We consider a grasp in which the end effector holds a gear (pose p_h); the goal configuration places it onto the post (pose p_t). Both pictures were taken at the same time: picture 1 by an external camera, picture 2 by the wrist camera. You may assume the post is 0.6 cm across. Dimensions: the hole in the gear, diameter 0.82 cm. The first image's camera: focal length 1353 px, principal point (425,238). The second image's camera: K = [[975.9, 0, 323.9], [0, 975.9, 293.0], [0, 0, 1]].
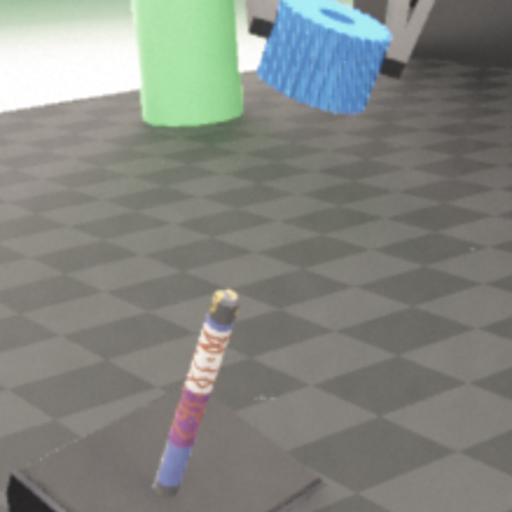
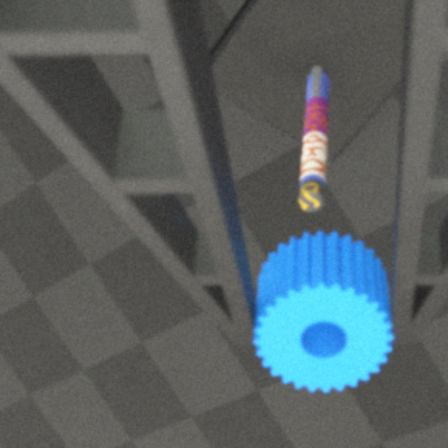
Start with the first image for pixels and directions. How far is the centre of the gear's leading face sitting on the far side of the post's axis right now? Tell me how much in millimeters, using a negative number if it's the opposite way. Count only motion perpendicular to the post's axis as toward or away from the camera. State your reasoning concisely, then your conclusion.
The first image: leading end at (311,88), post at (228,295)
The second image: leading end at (322,285), post at (311,204)
Let g be the gap along the axis, d the offset away from the first image's camera, and s the offset to the right in the first image
s ≈ 3.0 mm
In the first image it looks 46.9 mm out along the axis: 0.83 g + 0.55 d = 46.9
In the second image it looks 15.0 mm out along the axis: 0.62 g - 0.78 d = 15.0
Solving: g = 45.4 mm, d = 16.8 mm
So: 16.8

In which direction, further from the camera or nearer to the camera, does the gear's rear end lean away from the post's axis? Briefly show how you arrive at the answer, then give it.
Leading end at (311,88)
10 mm back along its center line: (326,45)
If it were straight, that would be at (324,46)
The difference has a component of 2.5 px further from the camera
At about 1.84 px/mm, that's 2.5 / 1.84 = 1.4 mm
Its rear end leans asin(1.4 / 10) = 8° that way, so its leading end points nearer to the camera
So: Further

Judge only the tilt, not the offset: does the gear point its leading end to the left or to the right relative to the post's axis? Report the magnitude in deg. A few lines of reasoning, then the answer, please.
Leading end at (311,88)
10 mm back along its center line: (326,45)
If it were straight, that would be at (324,46)
The difference has a component of 1.4 px to the right
At about 4.82 px/mm, that's 1.4 / 4.82 = 0.3 mm
Its rear end leans asin(0.3 / 10) = 2° that way, so its leading end points to the left
So: Left, 2°
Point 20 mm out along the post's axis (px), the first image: (252,219)
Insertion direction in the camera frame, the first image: [-0.33, 0.81, 0.48]
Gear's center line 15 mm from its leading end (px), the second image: (323,334)
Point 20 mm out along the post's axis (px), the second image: (307,261)
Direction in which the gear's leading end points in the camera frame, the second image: [-0.01, -0.59, 0.81]
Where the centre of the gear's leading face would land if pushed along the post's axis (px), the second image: (328,146)
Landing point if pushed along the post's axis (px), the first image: (254,260)

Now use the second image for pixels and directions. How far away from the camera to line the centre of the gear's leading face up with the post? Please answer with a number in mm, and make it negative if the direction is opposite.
16.5
